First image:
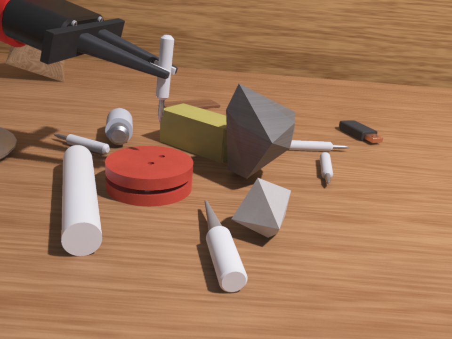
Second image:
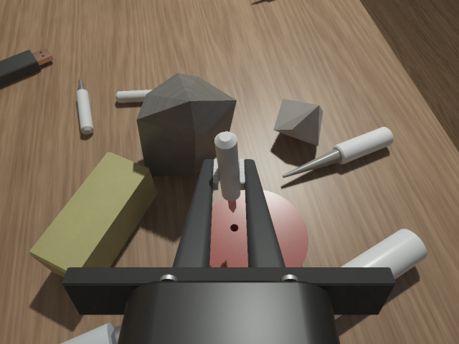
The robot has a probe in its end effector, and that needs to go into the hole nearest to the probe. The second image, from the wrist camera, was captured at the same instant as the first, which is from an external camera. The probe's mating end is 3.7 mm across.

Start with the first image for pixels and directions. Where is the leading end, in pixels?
(159, 122)
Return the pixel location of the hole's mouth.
(161, 156)
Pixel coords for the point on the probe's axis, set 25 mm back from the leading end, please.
(163, 86)
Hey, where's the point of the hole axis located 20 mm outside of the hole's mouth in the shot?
(162, 128)
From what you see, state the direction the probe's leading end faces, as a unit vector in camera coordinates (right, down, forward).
[-0.14, 0.93, 0.35]
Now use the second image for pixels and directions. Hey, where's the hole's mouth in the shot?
(234, 227)
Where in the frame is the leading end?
(233, 212)
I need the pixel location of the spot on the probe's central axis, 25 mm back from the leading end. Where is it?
(230, 184)
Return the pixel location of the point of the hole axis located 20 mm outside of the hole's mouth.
(234, 211)
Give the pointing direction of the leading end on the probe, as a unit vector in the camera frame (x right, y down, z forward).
[0.06, 0.58, 0.81]
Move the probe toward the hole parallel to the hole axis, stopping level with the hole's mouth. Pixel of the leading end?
(232, 231)
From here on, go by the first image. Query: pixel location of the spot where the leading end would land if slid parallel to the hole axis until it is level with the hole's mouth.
(159, 155)
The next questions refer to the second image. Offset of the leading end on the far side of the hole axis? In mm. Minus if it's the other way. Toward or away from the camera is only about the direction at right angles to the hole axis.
-2
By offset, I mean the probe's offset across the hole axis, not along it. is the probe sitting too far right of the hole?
no
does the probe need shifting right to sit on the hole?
yes
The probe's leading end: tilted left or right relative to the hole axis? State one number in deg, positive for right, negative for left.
+3
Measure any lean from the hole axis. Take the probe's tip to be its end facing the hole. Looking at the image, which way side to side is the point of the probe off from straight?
Right
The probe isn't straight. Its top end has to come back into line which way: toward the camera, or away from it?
toward
